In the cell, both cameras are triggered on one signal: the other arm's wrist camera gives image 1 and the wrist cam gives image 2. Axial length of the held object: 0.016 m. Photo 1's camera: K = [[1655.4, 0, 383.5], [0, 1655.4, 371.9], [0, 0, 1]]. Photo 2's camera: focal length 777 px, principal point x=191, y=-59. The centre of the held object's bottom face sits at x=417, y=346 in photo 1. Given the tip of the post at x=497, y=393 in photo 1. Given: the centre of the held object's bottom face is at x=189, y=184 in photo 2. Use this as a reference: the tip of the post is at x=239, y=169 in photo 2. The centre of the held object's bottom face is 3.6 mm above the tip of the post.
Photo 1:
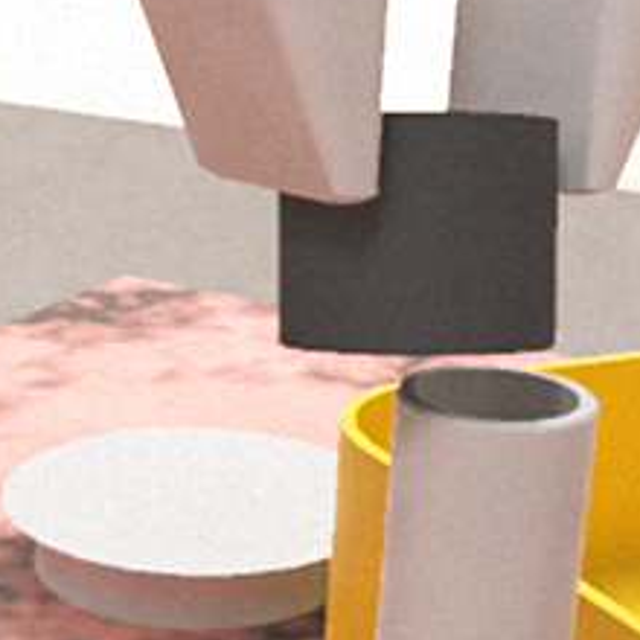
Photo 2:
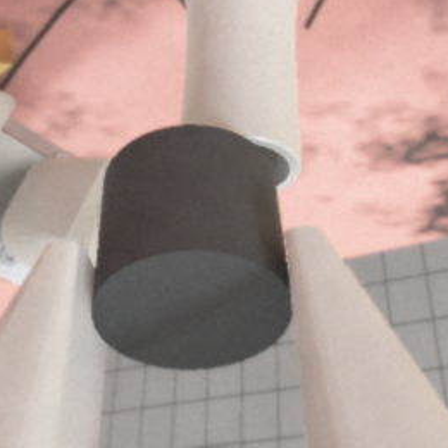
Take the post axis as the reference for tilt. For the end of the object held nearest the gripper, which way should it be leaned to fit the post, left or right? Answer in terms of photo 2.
left

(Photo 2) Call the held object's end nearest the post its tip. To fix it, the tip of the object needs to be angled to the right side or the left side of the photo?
It needs to be angled to the right side.

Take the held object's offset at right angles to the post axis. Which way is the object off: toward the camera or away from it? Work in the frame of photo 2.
Toward the camera, 2.5 mm.

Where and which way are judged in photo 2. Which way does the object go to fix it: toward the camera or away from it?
Away from the camera, 2.5 mm.

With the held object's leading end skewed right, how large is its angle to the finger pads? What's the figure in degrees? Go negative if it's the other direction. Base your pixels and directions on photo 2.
-2

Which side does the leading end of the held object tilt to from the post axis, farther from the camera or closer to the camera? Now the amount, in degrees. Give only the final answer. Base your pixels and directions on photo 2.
13 degrees farther

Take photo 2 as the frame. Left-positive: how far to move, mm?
-5.9 mm

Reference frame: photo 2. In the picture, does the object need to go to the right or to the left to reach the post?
It needs to go to the right.

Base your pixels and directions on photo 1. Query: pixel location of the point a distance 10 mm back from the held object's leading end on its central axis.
x=418, y=208

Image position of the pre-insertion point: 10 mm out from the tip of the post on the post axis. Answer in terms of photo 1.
x=509, y=262

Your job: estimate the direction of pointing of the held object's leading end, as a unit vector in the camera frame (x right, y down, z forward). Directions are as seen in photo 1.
[-0.01, 1.00, 0.08]

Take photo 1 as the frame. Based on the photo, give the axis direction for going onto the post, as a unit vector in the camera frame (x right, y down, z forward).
[-0.07, 0.95, 0.30]

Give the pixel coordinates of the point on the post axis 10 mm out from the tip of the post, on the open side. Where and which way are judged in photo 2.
x=238, y=249

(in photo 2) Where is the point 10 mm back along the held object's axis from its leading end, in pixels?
x=191, y=259

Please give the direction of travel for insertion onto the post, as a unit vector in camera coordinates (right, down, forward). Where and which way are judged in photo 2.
[0.05, -0.71, 0.71]

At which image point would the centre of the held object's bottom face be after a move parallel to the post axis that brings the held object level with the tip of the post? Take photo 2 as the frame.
x=191, y=156

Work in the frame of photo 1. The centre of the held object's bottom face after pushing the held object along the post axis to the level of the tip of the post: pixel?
x=413, y=392
